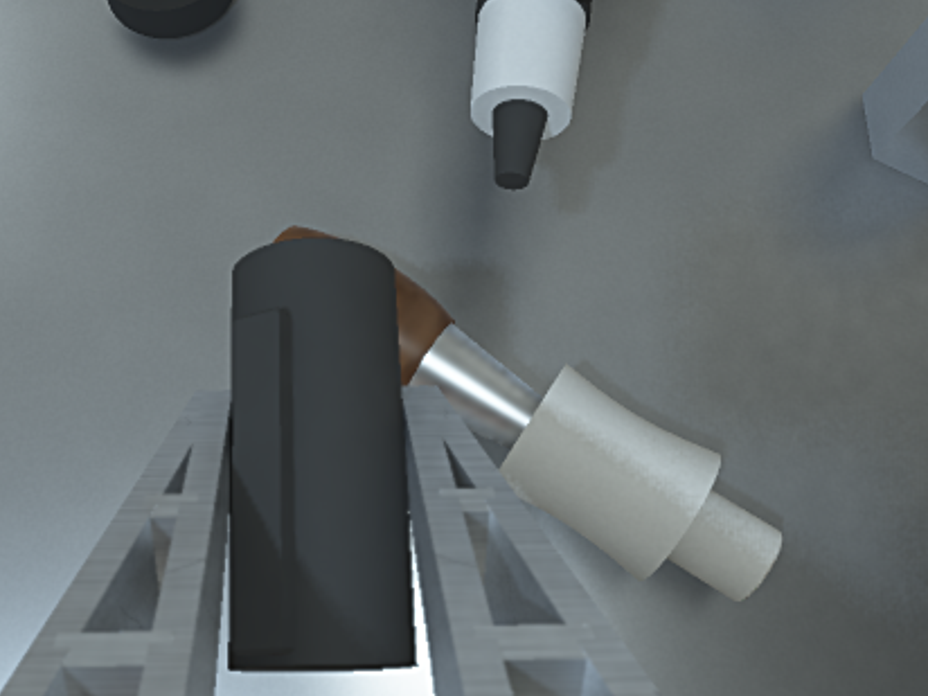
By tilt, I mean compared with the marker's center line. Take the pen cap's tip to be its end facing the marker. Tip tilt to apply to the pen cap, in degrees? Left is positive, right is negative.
-12°
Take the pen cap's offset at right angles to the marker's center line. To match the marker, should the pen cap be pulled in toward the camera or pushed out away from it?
Pushed out
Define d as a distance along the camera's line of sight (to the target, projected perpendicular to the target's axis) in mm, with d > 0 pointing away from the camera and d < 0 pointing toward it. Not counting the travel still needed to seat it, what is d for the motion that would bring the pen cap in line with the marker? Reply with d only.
10.6
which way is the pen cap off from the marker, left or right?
left
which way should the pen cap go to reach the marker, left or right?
right
